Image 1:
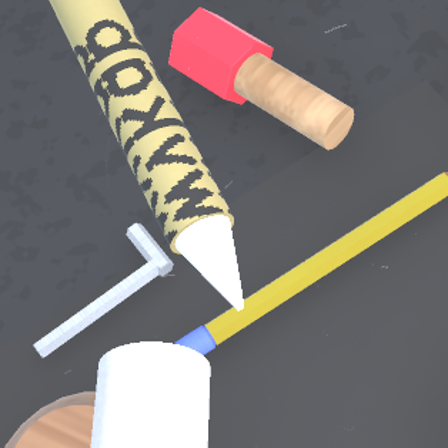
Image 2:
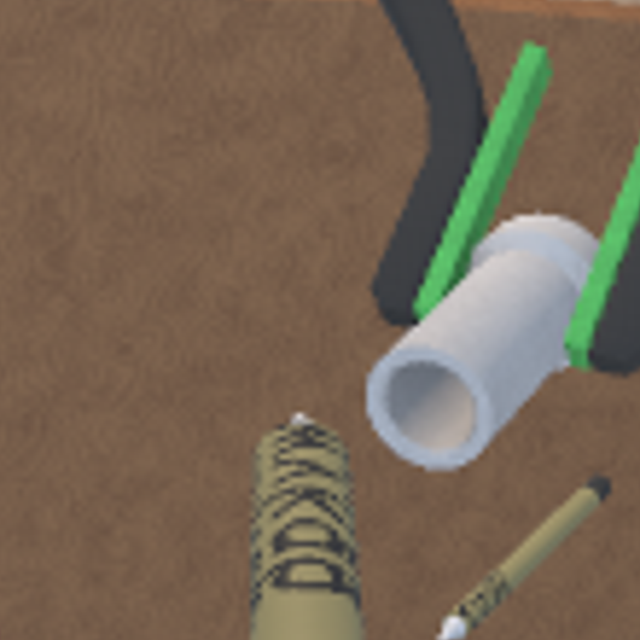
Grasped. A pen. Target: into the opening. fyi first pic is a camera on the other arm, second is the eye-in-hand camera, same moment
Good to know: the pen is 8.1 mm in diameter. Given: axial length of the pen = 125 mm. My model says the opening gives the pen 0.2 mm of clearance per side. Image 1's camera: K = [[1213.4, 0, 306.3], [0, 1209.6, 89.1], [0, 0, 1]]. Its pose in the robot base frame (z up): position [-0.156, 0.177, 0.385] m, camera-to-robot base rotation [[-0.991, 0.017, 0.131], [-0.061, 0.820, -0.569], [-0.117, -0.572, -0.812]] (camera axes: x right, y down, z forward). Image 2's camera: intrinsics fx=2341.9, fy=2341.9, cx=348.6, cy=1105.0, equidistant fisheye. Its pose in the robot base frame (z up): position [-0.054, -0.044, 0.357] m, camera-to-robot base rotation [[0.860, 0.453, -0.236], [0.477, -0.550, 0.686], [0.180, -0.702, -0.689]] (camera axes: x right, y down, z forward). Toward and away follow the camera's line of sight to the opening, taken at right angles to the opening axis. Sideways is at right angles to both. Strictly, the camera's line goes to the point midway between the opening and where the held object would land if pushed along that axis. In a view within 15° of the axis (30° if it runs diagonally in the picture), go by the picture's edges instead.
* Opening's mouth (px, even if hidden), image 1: (154, 367)
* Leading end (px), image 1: (240, 308)
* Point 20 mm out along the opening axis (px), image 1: (164, 211)
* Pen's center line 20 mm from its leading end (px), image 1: (169, 168)
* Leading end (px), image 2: (299, 417)
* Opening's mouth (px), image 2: (428, 408)
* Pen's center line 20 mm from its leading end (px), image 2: (302, 514)
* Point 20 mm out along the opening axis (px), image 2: (333, 508)
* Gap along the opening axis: 7.0 mm
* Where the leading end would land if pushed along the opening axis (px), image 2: (333, 385)
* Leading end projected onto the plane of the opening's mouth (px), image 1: (239, 366)
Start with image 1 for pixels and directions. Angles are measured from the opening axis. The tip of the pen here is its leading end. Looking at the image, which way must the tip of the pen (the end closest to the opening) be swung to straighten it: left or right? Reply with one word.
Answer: left
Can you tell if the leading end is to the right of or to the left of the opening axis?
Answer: Right
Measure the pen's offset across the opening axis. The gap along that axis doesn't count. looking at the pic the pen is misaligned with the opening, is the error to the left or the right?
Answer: to the right
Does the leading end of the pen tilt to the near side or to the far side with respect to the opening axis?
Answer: Far side
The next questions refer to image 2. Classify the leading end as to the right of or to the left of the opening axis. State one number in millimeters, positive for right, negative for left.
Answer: -7.4
